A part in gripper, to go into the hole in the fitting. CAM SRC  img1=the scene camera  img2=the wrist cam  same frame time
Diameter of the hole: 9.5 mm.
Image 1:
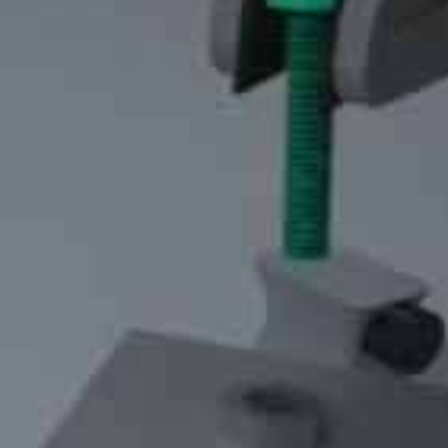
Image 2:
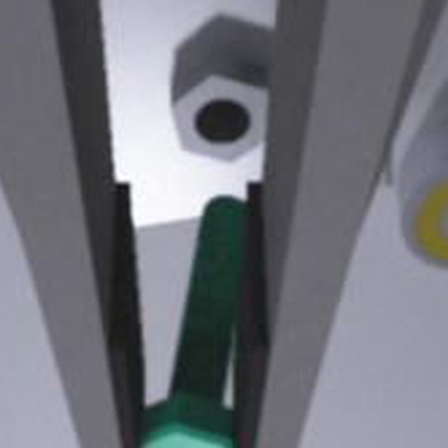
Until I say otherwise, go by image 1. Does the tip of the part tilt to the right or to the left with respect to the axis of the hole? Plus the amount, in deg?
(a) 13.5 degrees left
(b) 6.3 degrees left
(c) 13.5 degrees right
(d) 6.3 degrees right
d

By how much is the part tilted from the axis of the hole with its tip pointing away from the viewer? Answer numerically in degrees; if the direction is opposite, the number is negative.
-6.0

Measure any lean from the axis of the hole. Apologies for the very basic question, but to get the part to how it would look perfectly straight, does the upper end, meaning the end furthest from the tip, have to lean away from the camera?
No

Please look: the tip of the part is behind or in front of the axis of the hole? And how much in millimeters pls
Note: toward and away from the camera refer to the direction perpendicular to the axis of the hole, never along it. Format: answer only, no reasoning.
3.7 mm behind
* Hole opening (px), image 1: (274, 402)
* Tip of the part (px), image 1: (305, 257)
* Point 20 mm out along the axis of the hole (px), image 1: (290, 284)
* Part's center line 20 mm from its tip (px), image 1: (309, 128)
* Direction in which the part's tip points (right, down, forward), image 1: [0.02, 0.92, 0.40]
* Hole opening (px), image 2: (222, 122)
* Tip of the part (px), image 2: (227, 213)
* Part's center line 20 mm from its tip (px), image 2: (210, 315)
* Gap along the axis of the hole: 23.3 mm
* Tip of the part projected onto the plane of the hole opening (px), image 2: (224, 102)
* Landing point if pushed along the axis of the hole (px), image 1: (285, 394)
